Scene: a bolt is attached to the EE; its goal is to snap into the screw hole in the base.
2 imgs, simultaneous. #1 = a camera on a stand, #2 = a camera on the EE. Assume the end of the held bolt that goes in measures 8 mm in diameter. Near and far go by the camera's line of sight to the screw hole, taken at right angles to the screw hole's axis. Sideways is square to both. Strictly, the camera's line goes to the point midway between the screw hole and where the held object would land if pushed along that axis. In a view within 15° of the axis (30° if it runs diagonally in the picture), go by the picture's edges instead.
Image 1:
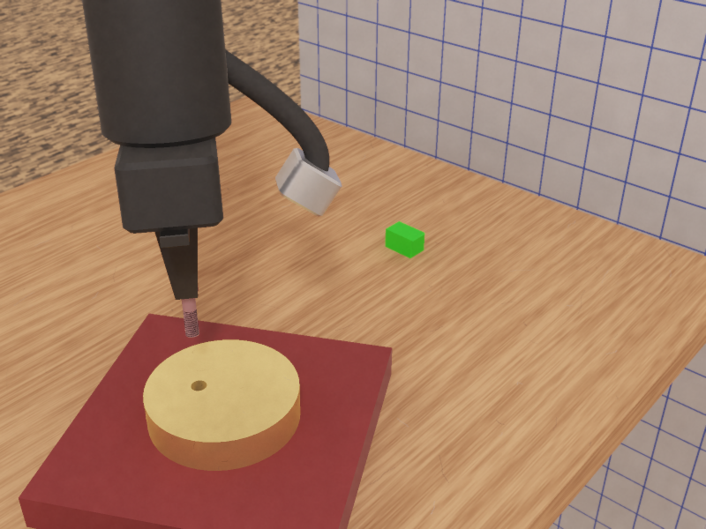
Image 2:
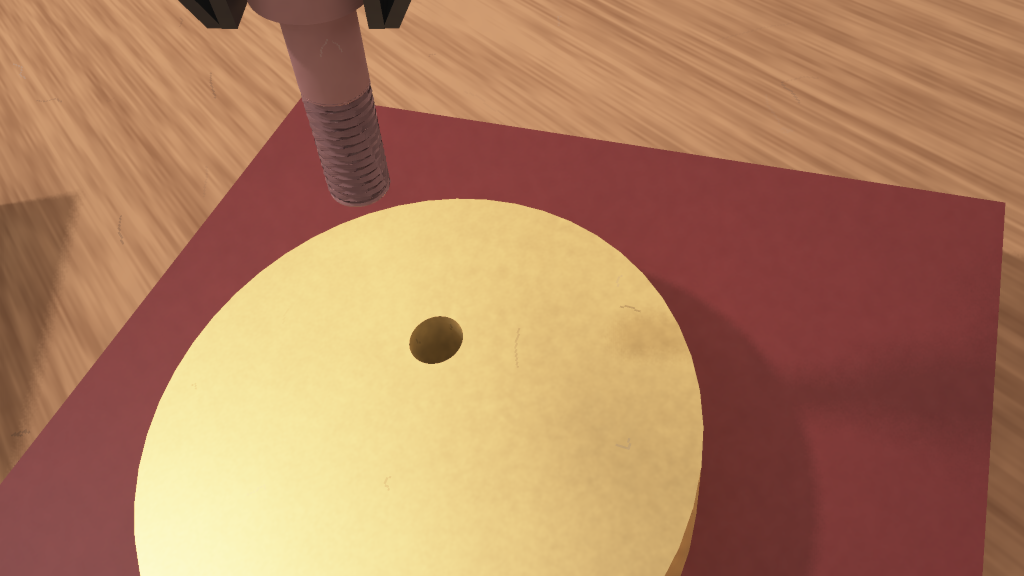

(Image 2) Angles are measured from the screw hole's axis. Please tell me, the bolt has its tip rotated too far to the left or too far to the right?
Too far to the left.
